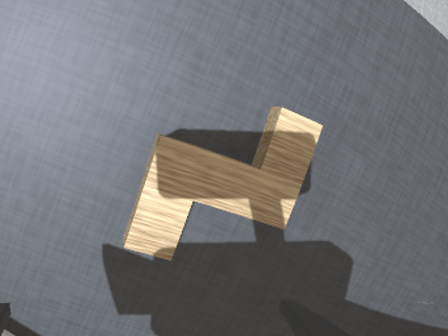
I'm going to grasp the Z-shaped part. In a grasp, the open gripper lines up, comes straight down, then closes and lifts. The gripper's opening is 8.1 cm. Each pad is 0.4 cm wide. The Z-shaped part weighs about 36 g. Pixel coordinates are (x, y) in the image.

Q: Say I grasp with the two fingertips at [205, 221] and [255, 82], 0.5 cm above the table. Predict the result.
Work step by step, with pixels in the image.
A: Way in: clear.
The fingers overlap it by 1.0 cm from their tips.
Width at the pads: 2.5 cm
Once gripped, the pads press on it head-on.
Weight: about 36 g
Center of mass: [223, 181], 0.2 cm horizontally from the middle of where it's gripped
The pads can hold that.
Answer: It's held firmly, and lifts cleanly.
